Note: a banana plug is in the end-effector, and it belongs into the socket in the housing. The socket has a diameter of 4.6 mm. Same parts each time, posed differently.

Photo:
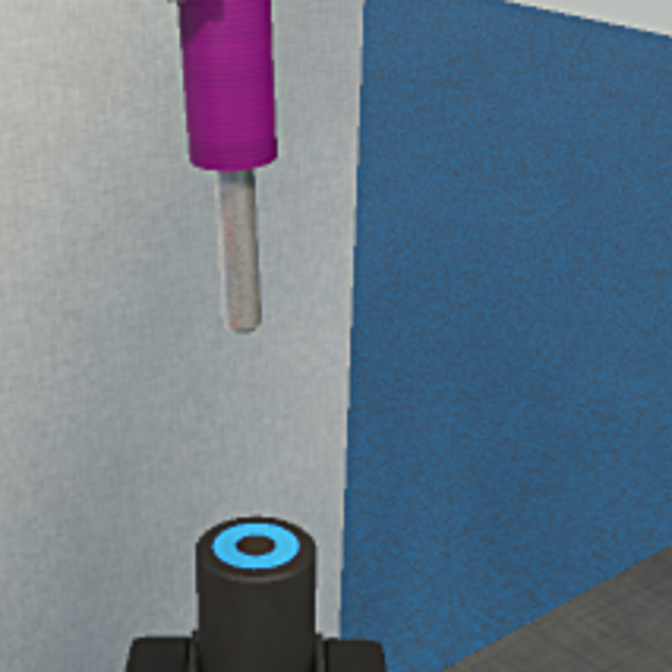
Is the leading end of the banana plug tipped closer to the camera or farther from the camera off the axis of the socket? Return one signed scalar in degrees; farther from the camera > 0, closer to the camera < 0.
1.8
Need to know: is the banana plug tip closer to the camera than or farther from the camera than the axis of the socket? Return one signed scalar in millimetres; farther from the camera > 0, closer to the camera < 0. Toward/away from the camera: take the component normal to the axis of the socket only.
2.7
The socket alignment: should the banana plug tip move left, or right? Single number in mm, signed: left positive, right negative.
-1.1
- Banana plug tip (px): (243, 327)
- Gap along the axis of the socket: 24.9 mm

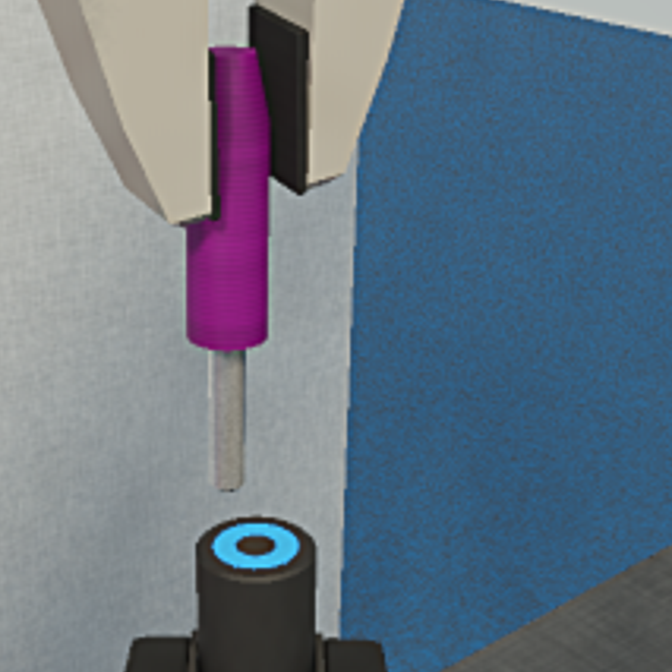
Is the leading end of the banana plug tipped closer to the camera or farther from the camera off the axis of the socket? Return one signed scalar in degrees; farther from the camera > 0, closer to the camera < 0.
-2.1
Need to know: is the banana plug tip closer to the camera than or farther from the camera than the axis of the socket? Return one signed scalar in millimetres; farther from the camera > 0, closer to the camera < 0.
5.3
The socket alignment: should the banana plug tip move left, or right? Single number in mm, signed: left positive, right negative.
-3.1
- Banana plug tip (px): (227, 486)
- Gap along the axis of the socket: 4.6 mm

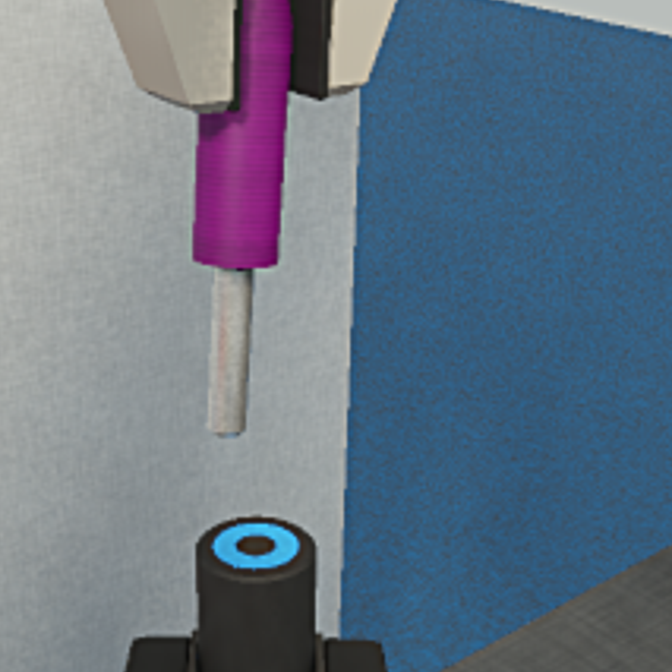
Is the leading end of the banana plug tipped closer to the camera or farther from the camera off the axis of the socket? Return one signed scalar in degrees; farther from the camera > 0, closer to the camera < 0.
-9.8
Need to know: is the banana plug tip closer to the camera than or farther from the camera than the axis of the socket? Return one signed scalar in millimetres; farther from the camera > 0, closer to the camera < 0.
-2.5
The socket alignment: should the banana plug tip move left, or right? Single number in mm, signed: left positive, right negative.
-3.0
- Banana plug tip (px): (226, 433)
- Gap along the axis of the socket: 15.2 mm

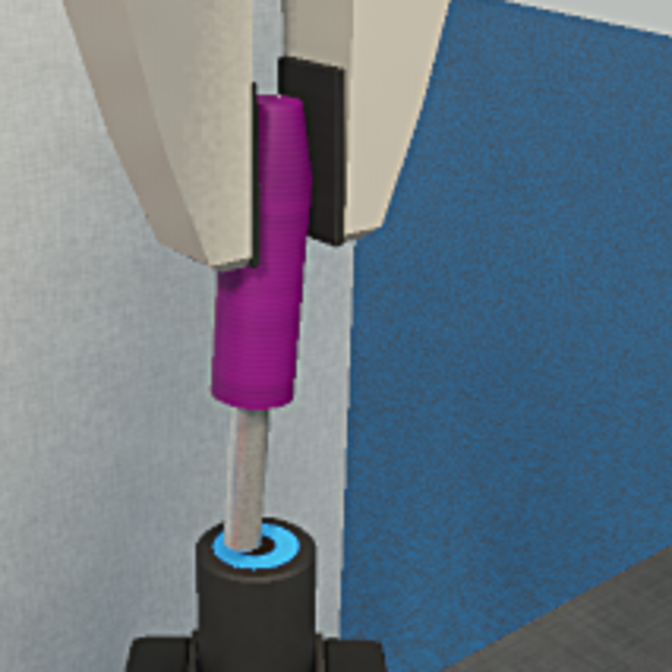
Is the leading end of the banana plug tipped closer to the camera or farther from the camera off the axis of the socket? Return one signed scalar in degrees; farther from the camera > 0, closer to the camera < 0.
-2.5
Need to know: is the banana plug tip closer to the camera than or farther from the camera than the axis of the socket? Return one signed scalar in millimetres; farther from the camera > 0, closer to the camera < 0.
-2.9
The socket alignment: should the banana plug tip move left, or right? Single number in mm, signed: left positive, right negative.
-1.5
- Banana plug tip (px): (241, 546)
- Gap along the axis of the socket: 1.7 mm

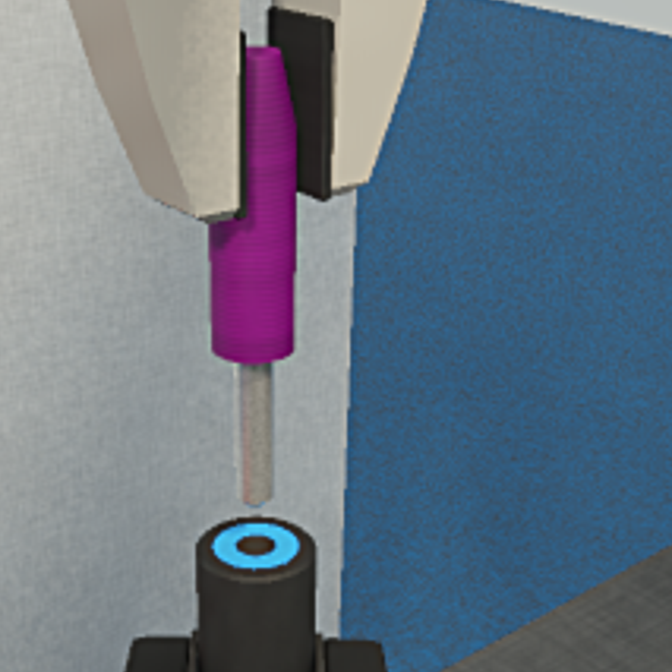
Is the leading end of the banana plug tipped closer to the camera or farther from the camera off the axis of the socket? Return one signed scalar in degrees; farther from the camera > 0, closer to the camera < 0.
-0.2
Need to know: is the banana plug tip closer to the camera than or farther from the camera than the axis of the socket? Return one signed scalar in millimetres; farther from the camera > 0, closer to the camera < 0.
0.0
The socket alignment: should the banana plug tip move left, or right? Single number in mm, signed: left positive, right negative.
-0.1
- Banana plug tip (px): (254, 500)
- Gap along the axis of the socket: 5.8 mm

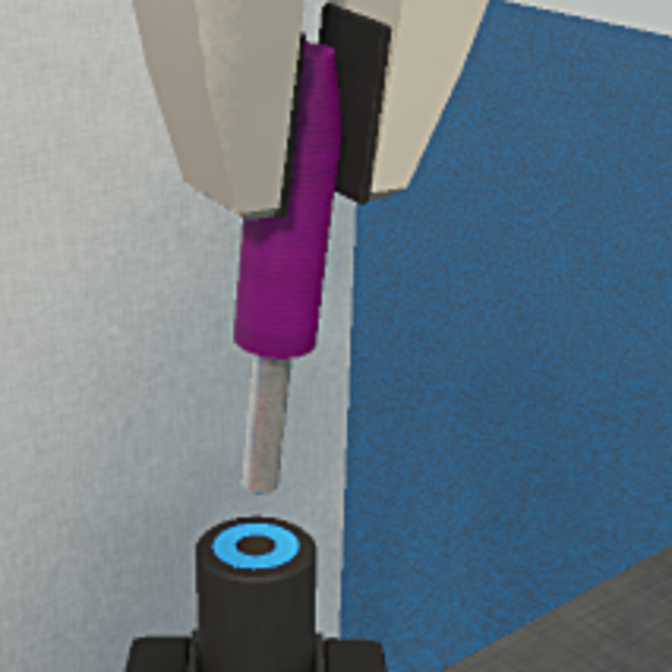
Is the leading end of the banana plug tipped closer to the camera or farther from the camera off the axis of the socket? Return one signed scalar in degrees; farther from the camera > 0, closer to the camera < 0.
2.8
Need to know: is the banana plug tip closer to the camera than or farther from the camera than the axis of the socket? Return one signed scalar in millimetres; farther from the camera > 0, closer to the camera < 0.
1.5
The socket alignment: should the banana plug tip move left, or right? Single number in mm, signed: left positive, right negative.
0.5
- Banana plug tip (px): (259, 488)
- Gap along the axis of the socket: 6.4 mm

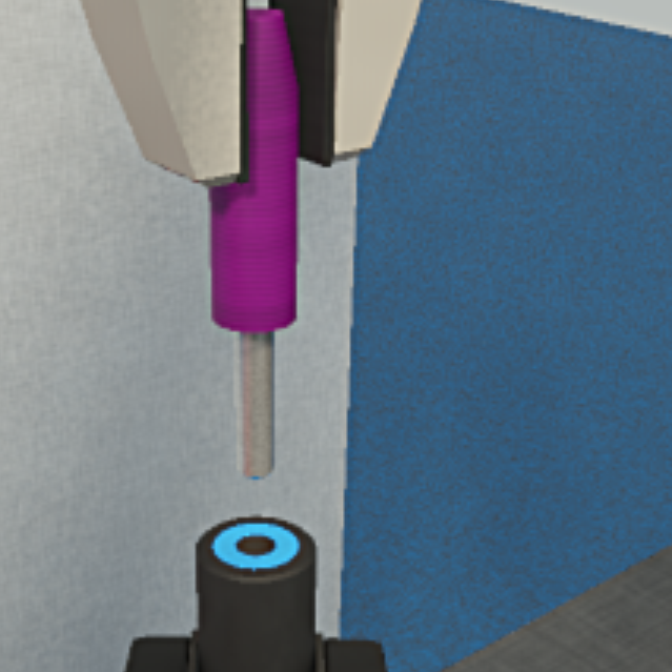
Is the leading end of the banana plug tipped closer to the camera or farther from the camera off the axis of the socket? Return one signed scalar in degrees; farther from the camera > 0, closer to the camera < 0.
0.0
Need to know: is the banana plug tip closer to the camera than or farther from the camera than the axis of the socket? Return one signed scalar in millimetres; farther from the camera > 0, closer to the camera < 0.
0.0
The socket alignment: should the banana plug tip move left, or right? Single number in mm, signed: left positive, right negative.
0.0
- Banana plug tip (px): (255, 472)
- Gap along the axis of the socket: 9.2 mm

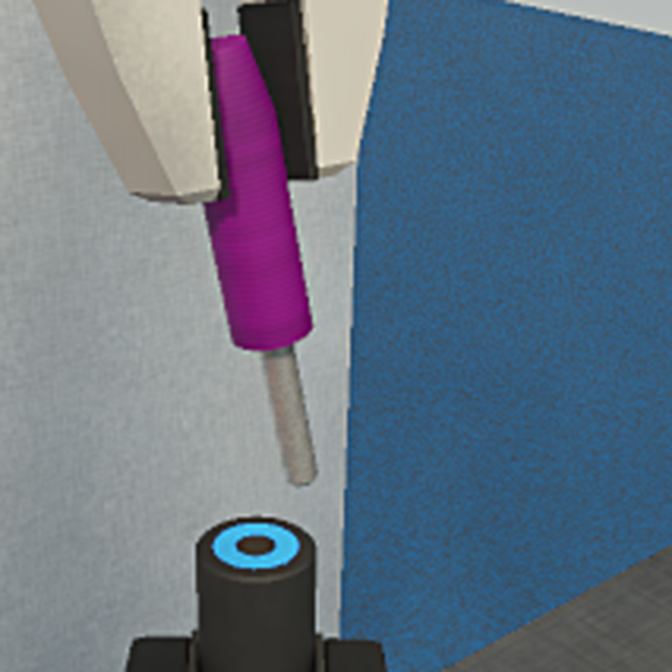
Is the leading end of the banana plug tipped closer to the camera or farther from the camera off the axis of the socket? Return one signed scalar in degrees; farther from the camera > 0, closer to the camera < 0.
1.8
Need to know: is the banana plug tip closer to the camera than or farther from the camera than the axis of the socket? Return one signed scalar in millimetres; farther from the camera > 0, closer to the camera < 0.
2.1
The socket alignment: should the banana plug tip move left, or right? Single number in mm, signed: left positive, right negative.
5.0
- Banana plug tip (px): (301, 480)
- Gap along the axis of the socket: 7.2 mm
